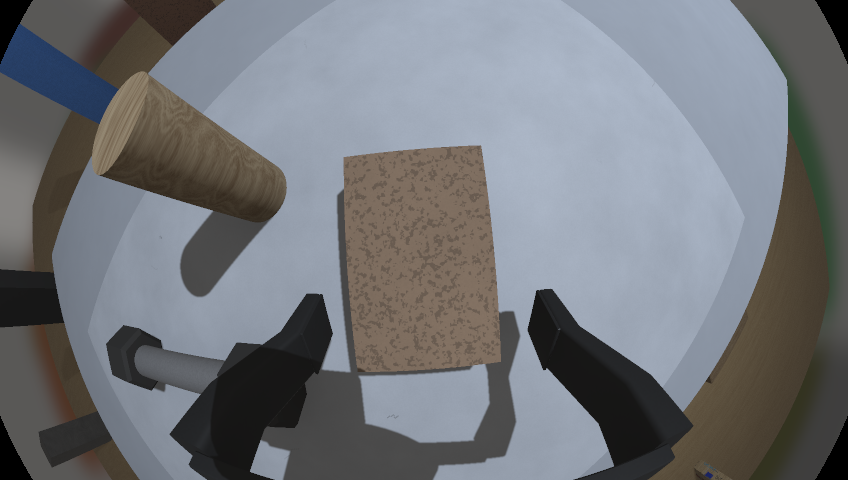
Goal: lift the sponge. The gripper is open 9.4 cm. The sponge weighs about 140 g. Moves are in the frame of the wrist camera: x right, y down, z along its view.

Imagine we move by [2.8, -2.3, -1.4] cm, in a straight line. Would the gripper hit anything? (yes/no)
yes
